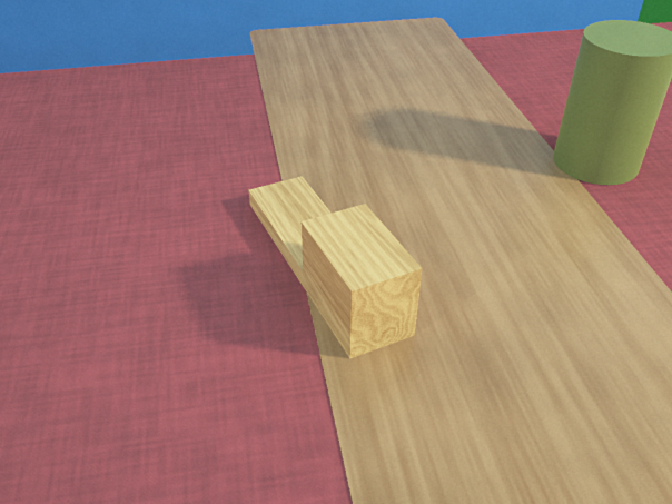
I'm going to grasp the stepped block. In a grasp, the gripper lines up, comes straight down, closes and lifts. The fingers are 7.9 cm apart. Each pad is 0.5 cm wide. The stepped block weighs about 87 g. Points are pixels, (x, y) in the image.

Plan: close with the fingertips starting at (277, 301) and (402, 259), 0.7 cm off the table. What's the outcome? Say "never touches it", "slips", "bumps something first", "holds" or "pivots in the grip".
holds
